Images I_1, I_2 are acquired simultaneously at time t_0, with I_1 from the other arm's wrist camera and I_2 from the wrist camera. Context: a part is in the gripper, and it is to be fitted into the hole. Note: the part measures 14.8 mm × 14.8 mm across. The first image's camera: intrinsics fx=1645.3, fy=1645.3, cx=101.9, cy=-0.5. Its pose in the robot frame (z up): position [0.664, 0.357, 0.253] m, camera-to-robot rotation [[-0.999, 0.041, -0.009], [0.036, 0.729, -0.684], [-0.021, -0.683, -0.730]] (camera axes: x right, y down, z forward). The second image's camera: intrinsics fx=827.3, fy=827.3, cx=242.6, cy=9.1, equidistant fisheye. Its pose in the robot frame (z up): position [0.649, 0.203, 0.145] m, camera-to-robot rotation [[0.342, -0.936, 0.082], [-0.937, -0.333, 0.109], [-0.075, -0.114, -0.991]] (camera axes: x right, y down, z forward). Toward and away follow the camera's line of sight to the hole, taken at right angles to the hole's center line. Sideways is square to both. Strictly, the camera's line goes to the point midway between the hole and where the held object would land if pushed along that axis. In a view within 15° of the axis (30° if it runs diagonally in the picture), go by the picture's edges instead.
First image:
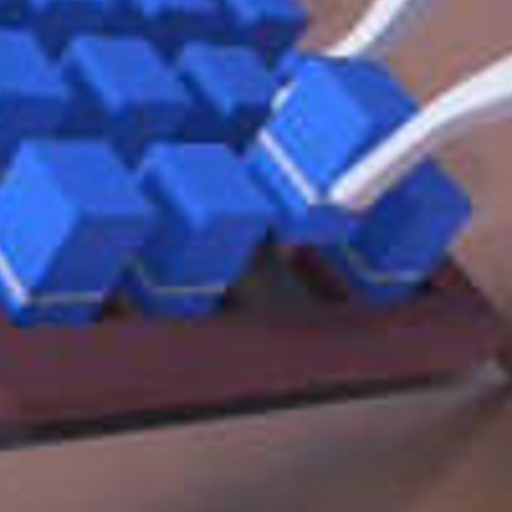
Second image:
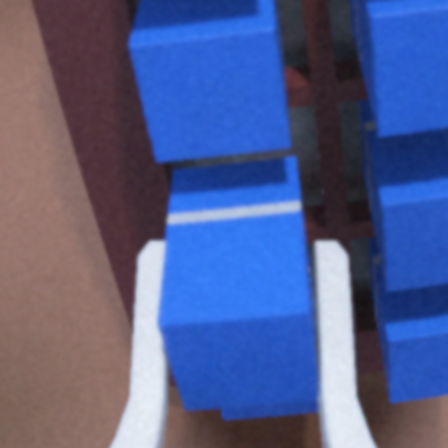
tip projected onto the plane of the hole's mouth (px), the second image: x=242, y=160
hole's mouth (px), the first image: x=269, y=255

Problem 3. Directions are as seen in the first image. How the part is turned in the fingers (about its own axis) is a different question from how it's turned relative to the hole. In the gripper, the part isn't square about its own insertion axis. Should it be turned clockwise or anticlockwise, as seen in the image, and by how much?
clockwise, 8°

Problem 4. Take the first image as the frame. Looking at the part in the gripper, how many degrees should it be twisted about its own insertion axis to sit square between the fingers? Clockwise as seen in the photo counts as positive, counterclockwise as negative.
8°
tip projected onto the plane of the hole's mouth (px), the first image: x=255, y=255
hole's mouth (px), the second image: x=244, y=178

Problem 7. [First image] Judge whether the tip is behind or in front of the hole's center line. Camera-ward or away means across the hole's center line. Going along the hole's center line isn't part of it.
in front
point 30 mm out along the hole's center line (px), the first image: x=369, y=117
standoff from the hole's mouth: 10.2 mm
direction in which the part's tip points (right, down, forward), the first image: [-0.46, 0.77, 0.44]

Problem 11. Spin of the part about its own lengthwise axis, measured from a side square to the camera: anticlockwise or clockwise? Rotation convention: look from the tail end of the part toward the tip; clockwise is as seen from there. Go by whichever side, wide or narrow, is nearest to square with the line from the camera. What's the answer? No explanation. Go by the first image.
clockwise
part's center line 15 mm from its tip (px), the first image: x=338, y=138
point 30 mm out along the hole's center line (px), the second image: x=244, y=345
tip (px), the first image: x=288, y=209

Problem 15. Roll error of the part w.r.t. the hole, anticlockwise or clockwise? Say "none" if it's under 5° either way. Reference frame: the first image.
none
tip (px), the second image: x=242, y=208
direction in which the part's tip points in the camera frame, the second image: [0.00, -0.45, 0.89]
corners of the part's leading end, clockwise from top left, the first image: x=230, y=176, x=293, y=176, x=345, y=242, x=282, y=244
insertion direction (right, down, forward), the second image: [0.00, -0.44, 0.90]
